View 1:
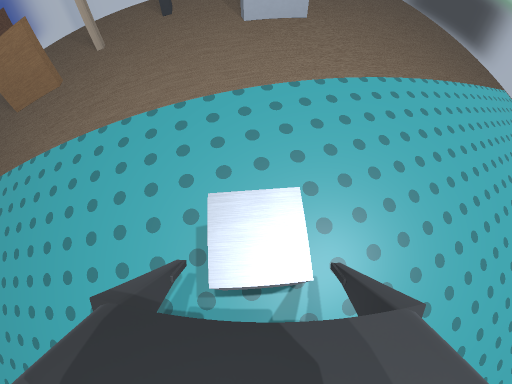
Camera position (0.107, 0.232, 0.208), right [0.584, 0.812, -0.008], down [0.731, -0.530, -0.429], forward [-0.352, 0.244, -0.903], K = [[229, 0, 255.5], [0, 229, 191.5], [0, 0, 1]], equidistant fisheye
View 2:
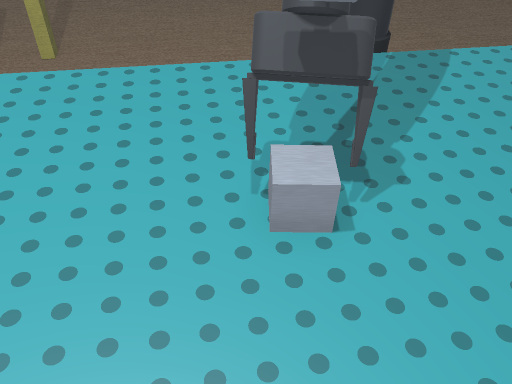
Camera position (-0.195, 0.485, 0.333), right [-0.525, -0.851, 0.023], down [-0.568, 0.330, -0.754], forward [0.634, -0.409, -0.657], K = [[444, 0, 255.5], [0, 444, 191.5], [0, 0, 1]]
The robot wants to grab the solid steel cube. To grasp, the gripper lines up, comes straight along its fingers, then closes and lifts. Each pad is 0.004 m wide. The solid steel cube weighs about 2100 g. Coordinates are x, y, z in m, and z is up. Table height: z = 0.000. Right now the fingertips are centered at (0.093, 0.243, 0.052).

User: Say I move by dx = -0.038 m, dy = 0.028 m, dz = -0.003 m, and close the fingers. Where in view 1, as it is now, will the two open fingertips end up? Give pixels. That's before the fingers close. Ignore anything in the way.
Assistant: (194, 202) and (323, 204)

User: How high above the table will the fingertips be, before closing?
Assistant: 0.049 m

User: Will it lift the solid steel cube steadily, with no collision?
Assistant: No
